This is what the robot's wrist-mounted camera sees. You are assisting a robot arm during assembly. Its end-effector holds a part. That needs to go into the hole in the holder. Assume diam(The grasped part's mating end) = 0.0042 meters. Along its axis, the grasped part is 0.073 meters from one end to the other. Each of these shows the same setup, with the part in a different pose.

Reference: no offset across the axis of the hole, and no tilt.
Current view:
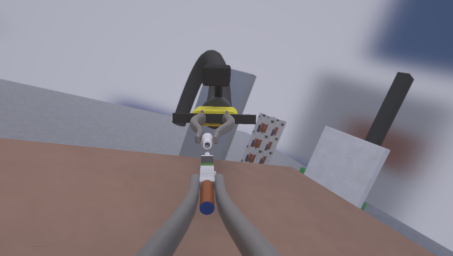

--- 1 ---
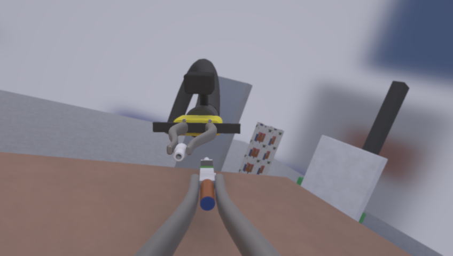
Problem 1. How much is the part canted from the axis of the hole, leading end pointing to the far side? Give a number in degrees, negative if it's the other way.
3
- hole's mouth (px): (178, 156)

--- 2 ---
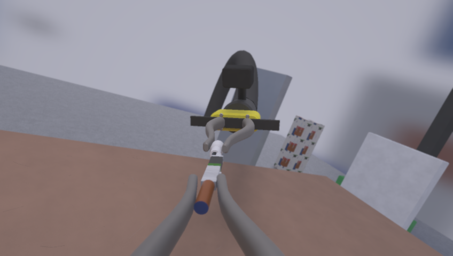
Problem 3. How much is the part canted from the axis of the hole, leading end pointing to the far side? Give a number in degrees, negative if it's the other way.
0
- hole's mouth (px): (214, 154)

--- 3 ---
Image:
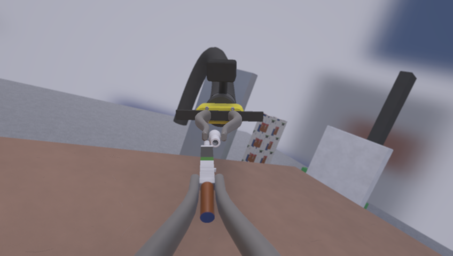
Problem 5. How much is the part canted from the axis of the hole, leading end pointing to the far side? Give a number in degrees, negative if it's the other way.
-12
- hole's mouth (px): (215, 142)
